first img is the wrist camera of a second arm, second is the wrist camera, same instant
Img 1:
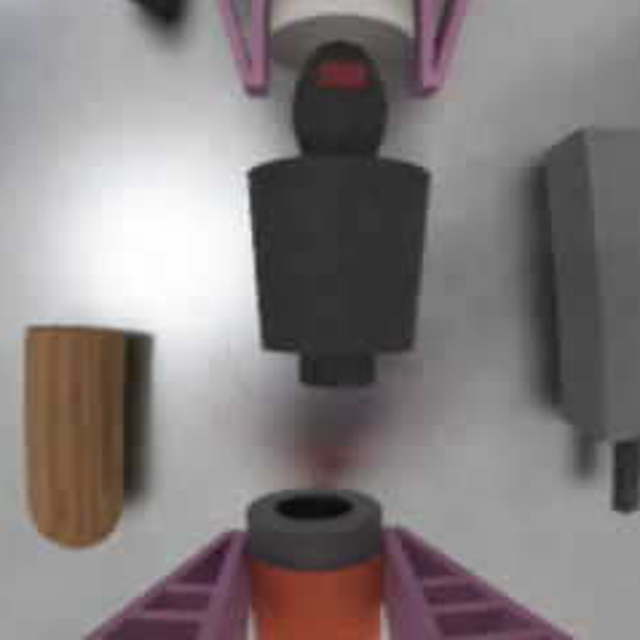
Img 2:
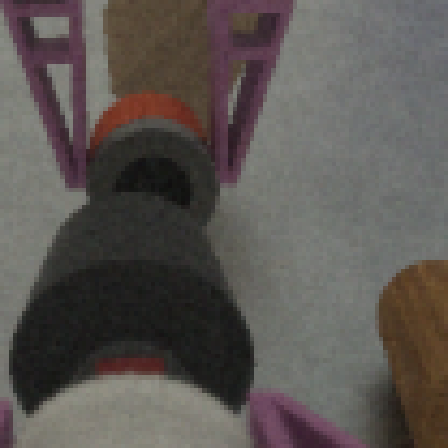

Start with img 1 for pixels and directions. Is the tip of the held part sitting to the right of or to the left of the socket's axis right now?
Right

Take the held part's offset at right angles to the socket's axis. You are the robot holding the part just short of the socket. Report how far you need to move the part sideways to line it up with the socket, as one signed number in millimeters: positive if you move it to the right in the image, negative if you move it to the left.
-4.4 mm

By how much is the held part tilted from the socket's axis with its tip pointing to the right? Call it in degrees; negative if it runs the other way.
-1.0

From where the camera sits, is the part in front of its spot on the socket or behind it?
behind

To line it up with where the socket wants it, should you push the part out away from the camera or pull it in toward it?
Pull in
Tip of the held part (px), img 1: (337, 383)
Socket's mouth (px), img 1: (313, 507)
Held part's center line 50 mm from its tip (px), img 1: (339, 90)
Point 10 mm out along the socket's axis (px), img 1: (312, 450)
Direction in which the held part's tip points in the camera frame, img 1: [-0.01, 0.99, 0.10]
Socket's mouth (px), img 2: (153, 191)
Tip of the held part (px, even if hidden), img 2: (130, 253)
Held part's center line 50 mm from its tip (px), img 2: (133, 441)
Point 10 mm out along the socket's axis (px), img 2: (155, 213)
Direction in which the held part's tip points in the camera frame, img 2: [-0.05, -0.31, 0.95]
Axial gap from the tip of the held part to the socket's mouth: 20.8 mm
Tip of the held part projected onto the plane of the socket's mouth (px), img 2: (128, 204)
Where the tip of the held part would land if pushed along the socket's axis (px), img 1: (339, 502)
